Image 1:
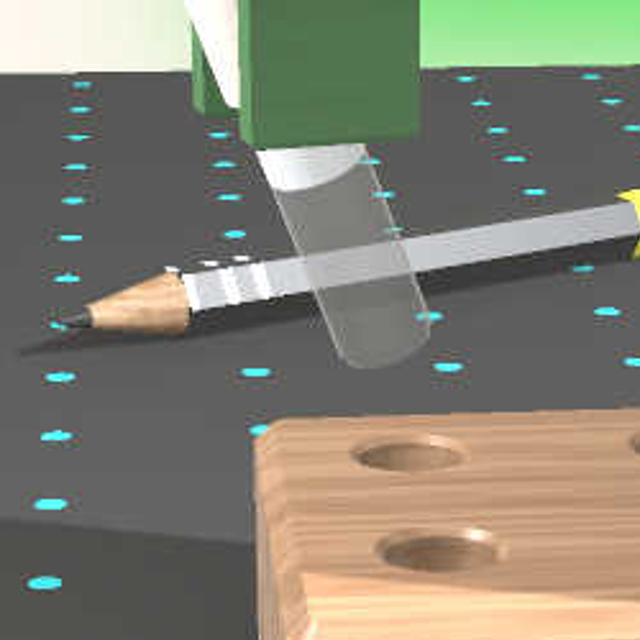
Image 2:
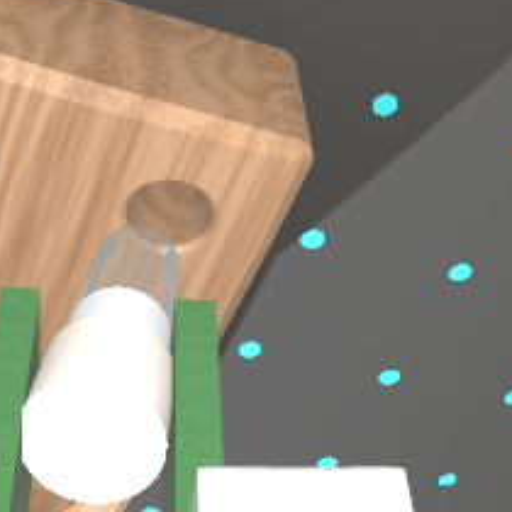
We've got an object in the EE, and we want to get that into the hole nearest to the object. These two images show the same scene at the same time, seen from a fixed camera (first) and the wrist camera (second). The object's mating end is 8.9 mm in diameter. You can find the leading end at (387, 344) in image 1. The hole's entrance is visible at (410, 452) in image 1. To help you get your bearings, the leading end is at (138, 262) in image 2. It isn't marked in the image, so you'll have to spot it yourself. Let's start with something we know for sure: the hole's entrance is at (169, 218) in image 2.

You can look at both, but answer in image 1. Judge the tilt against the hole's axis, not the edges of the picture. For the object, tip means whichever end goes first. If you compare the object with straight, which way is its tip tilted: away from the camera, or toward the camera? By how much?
Away from the camera, 13 degrees
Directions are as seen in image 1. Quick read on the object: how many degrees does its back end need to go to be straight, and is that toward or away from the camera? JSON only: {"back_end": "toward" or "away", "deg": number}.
{"back_end": "away", "deg": 13}
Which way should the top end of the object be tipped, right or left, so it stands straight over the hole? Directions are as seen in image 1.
It should be tipped right.
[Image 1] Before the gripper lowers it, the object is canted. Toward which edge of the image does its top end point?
Left
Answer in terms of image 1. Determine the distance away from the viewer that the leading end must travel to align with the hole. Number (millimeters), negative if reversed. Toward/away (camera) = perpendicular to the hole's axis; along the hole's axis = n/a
4
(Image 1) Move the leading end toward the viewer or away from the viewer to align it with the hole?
Away
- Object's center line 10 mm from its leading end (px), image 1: (350, 250)
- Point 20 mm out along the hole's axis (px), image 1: (410, 243)
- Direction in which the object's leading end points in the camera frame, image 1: [0.31, 0.80, 0.52]
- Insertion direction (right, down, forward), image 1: [-0.01, 0.94, 0.34]
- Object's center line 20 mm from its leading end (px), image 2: (118, 338)
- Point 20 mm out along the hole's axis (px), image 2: (168, 342)
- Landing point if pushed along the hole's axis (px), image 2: (141, 193)
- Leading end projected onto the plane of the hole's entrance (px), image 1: (388, 467)
